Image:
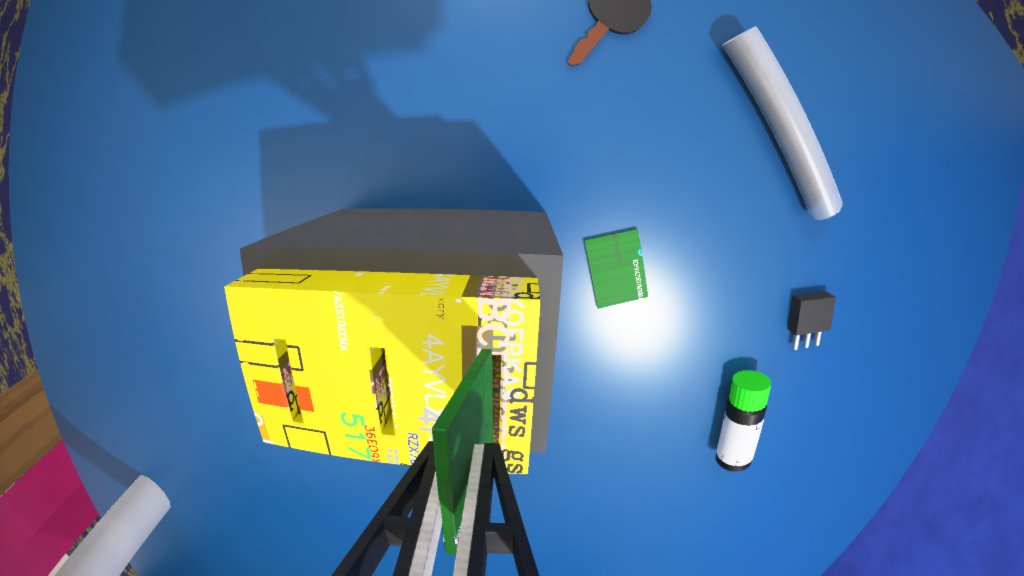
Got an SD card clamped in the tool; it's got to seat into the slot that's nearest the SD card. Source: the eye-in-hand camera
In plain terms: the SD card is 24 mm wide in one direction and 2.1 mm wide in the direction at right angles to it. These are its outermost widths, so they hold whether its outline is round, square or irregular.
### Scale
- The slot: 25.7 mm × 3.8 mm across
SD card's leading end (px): x=487, y=402
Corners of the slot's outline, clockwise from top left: x=484, y=355, x=501, y=356, x=498, y=445, x=483, y=444
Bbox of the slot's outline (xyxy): [483, 355, 501, 445]
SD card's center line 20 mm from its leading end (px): x=465, y=455
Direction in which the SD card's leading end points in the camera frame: [0.14, -0.21, 0.97]
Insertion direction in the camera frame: [0.02, -0.33, 0.94]
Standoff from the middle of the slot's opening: 9 mm
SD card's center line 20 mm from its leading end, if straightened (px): x=479, y=468
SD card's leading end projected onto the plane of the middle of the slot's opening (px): x=491, y=379

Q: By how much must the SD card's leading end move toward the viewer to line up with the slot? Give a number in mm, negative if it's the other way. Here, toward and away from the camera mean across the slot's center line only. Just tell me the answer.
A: -7

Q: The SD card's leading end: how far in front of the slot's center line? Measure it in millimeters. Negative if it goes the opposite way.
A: 7

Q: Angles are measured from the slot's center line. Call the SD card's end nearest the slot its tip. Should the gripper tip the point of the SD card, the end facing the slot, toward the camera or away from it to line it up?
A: Toward the camera

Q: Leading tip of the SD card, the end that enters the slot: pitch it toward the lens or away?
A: Toward the lens

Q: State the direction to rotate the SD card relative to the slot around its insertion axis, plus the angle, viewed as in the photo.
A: clockwise, 2.4°

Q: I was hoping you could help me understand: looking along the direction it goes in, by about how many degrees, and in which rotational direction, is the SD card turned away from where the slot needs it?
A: 2.4° counterclockwise

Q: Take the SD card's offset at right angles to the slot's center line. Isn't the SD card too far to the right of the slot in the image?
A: No

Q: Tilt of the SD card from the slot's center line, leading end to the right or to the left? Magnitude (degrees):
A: 7.4 degrees right

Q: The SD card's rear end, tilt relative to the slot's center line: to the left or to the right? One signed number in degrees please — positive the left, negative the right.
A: 7.4
